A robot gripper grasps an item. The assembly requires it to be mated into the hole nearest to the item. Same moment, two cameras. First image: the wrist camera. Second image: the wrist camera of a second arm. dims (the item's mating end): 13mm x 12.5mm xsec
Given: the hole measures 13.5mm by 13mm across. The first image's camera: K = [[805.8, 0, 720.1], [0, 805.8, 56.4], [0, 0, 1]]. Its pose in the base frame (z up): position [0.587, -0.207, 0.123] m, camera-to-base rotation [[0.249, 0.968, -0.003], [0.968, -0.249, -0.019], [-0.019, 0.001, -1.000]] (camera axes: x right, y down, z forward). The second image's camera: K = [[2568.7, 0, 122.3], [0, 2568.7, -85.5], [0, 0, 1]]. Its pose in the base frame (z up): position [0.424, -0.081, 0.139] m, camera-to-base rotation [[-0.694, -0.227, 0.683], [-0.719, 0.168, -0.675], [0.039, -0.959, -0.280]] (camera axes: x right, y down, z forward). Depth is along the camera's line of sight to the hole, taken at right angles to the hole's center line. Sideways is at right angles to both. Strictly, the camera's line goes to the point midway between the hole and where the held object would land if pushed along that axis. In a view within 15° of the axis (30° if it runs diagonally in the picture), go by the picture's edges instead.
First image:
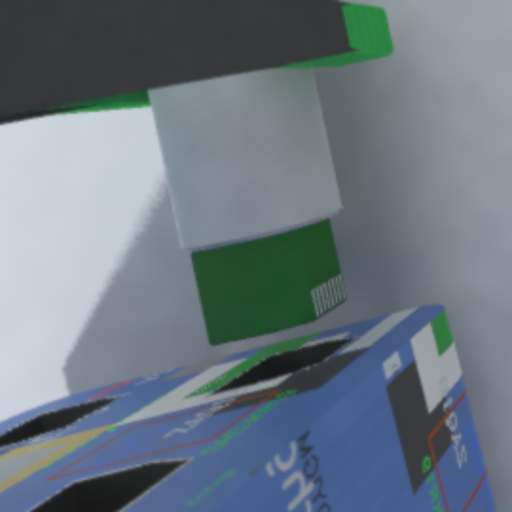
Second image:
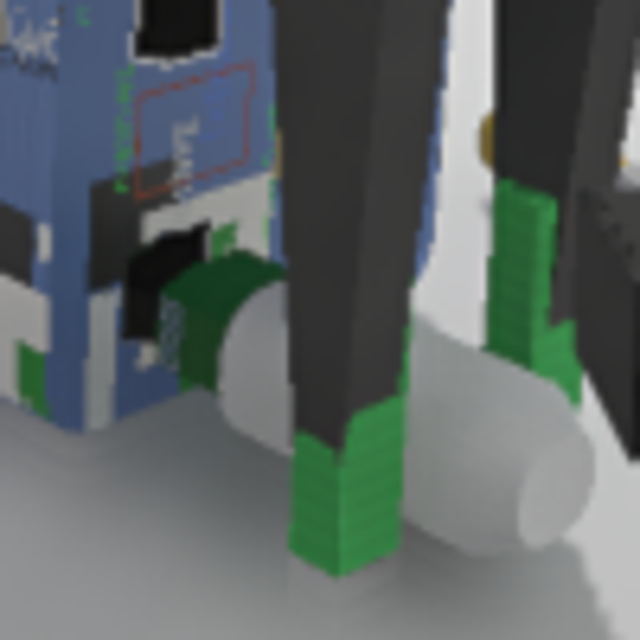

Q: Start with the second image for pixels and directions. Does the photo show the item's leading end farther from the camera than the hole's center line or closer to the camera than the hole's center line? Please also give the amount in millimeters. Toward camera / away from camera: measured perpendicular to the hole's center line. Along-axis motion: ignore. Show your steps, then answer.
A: The second image: tip at (198, 311), hole at (166, 285)
The first image: tip at (285, 320), hole at (289, 362)
Let g be the gap along the axis, d the offset away from the second image's camera, and s the offset downward in the second image
s ≈ 1.1 mm
In the second image it looks 4.6 mm out along the axis: 0.78 g + 0.63 d = 4.6
In the first image it looks 5.5 mm out along the axis: 0.98 g + 0.17 d + 0.08 s = 5.5
Solving: g = 5.4 mm, d = 0.6 mm
Final answer: Farther, 0.6 mm
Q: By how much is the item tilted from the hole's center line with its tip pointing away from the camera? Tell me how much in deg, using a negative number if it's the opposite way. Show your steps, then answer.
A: If it were straight, the item would be seen about 52° from end-on
It's seen about 50° from end-on
Its tail end leans 52 - 50 = 2° closer to the camera, so its tip points farther from the camera
Final answer: +2
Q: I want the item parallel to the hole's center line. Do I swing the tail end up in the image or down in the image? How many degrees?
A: Up, 1 degree
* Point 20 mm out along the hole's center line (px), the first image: (253, 218)
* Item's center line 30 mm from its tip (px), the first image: (239, 104)
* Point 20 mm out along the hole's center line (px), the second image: (295, 345)
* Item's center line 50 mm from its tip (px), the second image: (542, 483)
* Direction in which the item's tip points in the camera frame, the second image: [-0.66, -0.23, 0.71]
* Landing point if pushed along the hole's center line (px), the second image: (165, 296)
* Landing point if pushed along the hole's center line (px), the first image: (295, 358)
